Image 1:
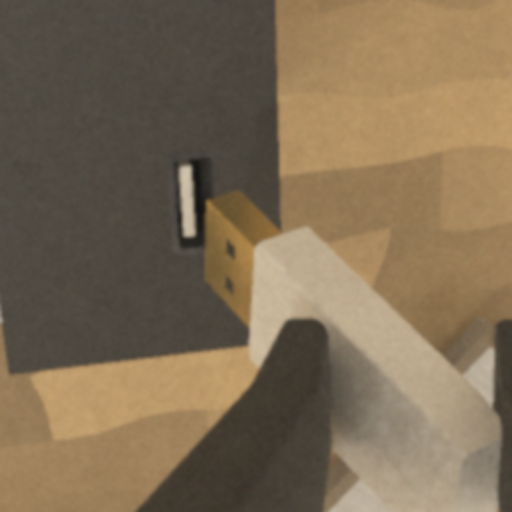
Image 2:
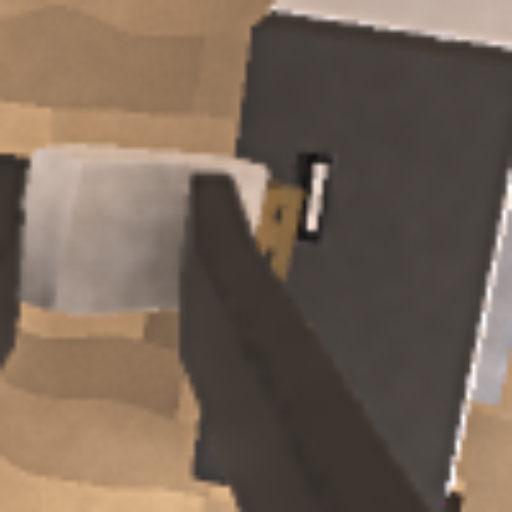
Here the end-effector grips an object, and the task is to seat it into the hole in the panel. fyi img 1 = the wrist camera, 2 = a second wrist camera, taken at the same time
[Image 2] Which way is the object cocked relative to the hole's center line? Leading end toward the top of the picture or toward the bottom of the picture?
Down
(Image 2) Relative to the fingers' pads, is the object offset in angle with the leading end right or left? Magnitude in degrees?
37° right
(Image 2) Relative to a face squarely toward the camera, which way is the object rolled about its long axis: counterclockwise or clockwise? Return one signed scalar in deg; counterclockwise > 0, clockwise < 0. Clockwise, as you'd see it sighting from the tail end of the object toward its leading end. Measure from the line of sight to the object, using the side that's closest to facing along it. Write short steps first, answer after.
Across its leading end, its midline runs from (271, 276) to (291, 185)
Square to the camera, that would run from (280, 277) to (281, 184)
So it's rolled about 13° clockwise
Answer: -13
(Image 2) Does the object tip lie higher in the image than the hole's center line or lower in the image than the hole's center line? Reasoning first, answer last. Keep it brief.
Leading end at (281, 231), hole at (308, 197)
Gap along the axis ≈ 12.2 mm
Pushed straight in, it lands at (298, 206)
Its miss has a component of 9.4 px toward the bottom of the picture
Scale that way ≈ 7.11 px/mm
Offset = 9.4 / 7.11 = 1.3 mm
Answer: Lower
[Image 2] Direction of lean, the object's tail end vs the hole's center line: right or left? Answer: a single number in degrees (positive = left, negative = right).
20
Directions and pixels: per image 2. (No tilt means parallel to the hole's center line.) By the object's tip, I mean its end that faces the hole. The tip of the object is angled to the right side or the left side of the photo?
It is angled to the right side.
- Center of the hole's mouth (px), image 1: (195, 203)
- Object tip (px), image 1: (220, 235)
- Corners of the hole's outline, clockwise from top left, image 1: (173, 160), (212, 156), (216, 245), (179, 249)
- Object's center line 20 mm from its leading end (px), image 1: (315, 332)
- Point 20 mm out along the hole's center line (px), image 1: (222, 277)
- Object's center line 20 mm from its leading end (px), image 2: (196, 230)
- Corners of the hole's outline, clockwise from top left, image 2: (297, 151), (332, 157), (319, 243), (284, 237)
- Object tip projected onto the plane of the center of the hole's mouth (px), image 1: (204, 192)
